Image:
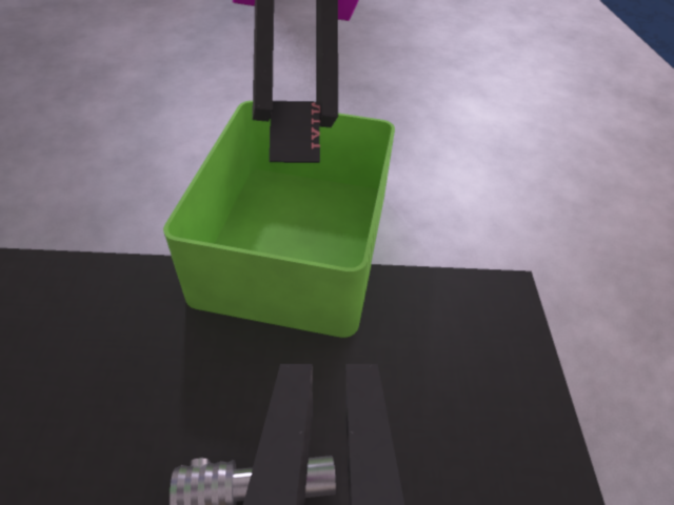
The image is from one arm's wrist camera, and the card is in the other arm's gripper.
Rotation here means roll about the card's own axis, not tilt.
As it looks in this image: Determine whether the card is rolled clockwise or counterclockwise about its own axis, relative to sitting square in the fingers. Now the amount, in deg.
Counterclockwise, 12°
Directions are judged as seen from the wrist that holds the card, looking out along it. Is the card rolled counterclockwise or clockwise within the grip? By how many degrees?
Clockwise, 12°
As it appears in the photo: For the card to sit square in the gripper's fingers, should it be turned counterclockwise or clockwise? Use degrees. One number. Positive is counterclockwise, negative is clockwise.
-12
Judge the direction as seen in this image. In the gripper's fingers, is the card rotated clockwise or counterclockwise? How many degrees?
Counterclockwise, 12°
